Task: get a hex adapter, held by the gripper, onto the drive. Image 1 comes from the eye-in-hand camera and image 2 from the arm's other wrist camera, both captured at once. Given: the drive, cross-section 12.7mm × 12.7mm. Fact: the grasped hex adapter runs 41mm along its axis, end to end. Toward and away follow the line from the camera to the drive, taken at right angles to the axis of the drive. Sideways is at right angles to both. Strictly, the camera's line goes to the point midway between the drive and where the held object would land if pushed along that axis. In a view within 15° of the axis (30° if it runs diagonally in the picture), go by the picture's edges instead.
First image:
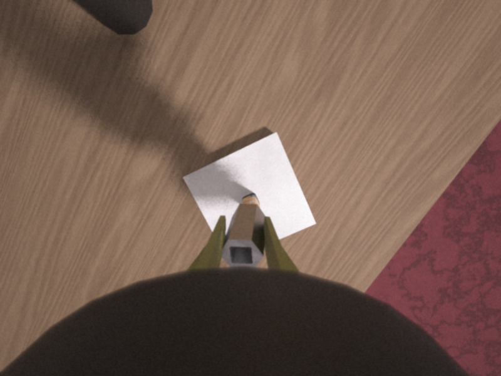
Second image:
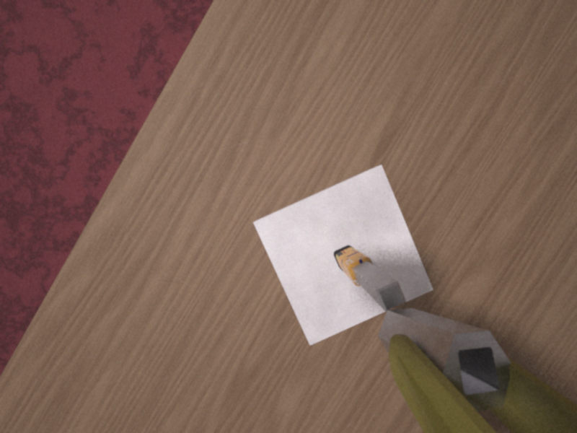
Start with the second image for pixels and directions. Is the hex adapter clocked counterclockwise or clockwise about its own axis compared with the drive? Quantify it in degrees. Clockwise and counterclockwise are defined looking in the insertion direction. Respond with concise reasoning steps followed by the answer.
Across its leading end, its midline runs from (399, 309) to (405, 359)
Matched to the drive, that would run from (391, 311) to (413, 356)
So it's rolled about 23° clockwise
Answer: Clockwise, 23 degrees
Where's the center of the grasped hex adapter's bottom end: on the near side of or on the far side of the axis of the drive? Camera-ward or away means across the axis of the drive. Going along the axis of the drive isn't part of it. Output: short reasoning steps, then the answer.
The second image: leading end at (402, 333), drive at (392, 296)
The first image: leading end at (249, 216), drive at (251, 230)
Let g be the gap along the axis, d the offset away from the second image's camera, and s the offset downward in the second image
s ≈ 9.8 mm
In the second image it looks 13.8 mm out along the axis: 0.54 g + 0.84 d - 0.05 s = 13.8
In the first image it looks -10.4 mm out along the axis: 0.4 g - 0.63 d - 0.66 s = -10.4
Solving: g = 8.4 mm, d = 11.6 mm
Answer: Far side
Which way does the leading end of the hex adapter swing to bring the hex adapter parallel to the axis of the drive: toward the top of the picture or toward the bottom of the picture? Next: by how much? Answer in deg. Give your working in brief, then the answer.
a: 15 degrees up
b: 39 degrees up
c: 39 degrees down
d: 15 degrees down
Leading end at (402, 333)
30 mm back along its center line: (451, 357)
If it were straight, that would be at (443, 378)
The difference has a component of 20.8 px toward the top of the picture
At about 2.71 px/mm, that's 20.8 / 2.71 = 7.7 mm
Its tail end leans asin(7.7 / 30) = 15° that way, so its leading end points toward the bottom of the picture
Answer: a
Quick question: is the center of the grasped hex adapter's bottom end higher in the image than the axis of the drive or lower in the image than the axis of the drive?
Lower
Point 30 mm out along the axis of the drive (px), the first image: (251, 248)
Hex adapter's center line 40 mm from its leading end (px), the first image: (241, 254)
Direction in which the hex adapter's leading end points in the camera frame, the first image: [0.11, -0.44, 0.89]
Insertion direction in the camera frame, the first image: [0.00, -0.20, 0.98]
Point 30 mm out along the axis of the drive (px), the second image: (427, 326)
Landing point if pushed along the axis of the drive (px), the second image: (394, 324)
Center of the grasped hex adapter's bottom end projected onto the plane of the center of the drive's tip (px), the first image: (249, 213)
